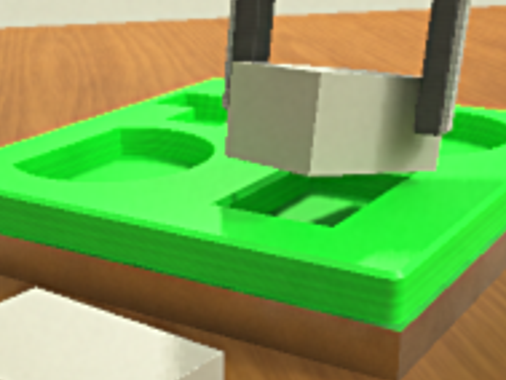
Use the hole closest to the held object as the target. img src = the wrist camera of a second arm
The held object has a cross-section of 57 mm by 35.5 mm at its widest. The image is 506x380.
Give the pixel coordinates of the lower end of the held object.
[332, 164]
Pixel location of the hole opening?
[319, 186]
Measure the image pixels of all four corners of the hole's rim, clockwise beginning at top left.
[219, 203], [311, 156], [411, 171], [329, 224]
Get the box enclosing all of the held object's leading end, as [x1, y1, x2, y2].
[223, 154, 436, 176]
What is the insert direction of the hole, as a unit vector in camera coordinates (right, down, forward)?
[0.02, 0.90, 0.43]
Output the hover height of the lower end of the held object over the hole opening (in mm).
7.9
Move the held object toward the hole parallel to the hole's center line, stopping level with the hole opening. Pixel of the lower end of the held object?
[331, 189]
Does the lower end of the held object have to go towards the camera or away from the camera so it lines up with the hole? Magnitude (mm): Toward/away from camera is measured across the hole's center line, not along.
Unclear from this view: probably between 5.0 mm towards and 7.0 mm away. I'd look again from closer, or from another side.
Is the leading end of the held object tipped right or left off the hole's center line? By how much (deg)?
5 degrees left
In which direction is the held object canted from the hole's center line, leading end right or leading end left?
Left
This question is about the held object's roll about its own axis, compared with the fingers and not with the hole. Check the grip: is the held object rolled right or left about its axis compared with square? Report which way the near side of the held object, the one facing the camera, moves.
Left
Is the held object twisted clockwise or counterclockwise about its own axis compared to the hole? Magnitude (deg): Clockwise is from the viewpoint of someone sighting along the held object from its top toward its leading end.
17 degrees clockwise
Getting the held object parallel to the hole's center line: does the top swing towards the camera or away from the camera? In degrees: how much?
9 degrees towards
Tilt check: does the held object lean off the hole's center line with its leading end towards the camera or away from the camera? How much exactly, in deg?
9 degrees towards
